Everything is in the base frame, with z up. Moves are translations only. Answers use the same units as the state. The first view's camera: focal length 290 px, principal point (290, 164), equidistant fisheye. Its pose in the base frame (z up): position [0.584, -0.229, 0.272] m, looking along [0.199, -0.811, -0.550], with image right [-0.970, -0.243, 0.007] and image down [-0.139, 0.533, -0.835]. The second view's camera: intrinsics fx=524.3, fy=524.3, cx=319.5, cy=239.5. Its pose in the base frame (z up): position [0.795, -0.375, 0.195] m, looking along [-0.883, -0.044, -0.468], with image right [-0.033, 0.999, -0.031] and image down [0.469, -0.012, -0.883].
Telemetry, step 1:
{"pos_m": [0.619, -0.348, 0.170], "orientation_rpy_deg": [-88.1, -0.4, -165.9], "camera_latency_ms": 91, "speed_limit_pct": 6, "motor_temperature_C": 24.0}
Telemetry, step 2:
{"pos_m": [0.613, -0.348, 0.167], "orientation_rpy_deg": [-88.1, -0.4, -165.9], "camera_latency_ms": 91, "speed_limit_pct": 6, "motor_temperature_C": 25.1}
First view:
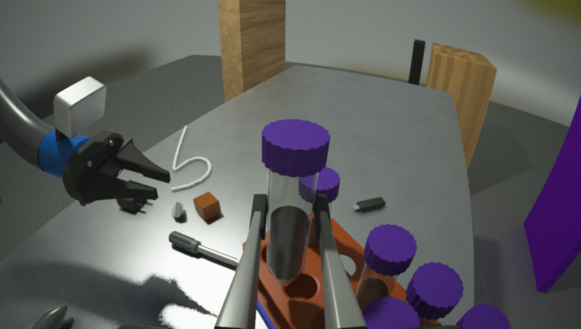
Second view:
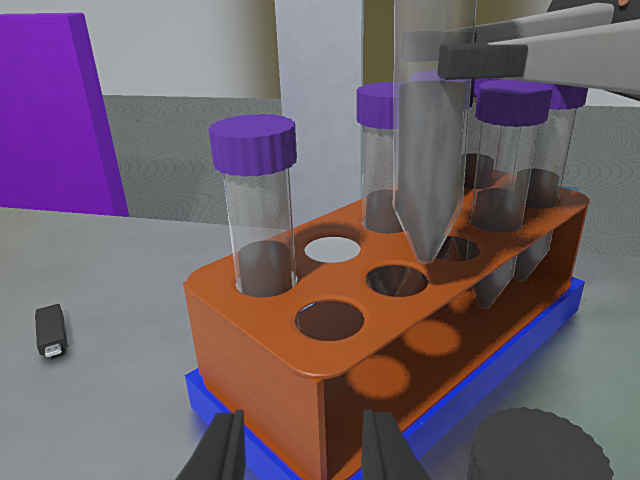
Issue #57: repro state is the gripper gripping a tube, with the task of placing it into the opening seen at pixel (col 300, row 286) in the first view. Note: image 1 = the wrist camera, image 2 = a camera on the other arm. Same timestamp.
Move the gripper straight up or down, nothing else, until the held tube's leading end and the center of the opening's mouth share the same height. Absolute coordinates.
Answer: [0.613, -0.348, 0.152]
